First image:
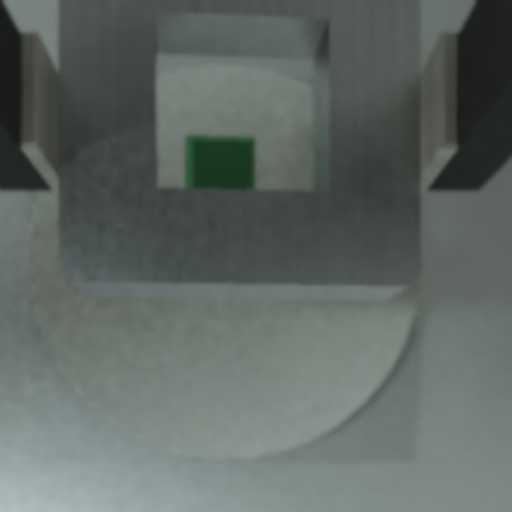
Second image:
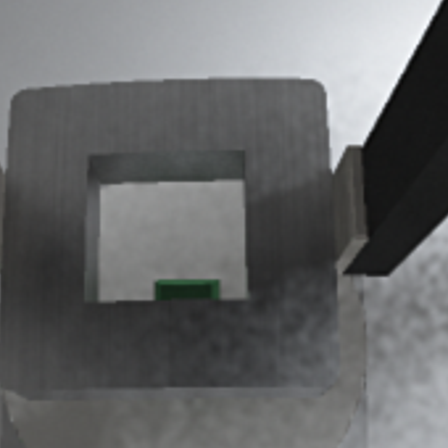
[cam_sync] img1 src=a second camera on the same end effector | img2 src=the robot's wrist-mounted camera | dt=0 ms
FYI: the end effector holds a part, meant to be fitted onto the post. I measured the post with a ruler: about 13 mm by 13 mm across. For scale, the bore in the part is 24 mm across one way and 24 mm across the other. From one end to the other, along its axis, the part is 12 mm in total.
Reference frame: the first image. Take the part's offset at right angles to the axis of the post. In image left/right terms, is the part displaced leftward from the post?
No
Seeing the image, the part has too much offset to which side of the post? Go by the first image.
The right
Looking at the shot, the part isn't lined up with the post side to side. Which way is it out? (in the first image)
Right
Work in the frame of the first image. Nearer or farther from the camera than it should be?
nearer
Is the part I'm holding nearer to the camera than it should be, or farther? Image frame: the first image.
It's nearer than it should be.
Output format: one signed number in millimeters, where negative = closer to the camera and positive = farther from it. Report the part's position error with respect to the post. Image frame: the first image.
-3.5
